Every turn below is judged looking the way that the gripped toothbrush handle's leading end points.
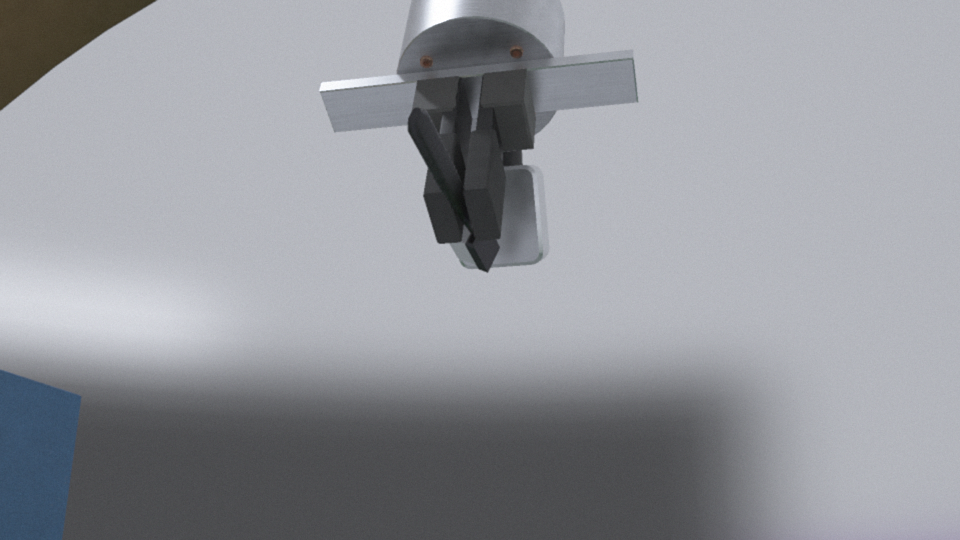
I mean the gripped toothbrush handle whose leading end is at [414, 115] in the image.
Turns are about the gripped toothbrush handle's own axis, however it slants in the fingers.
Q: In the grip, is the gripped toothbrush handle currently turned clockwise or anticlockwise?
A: Anticlockwise
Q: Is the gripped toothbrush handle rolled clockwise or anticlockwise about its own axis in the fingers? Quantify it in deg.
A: Anticlockwise, 25°
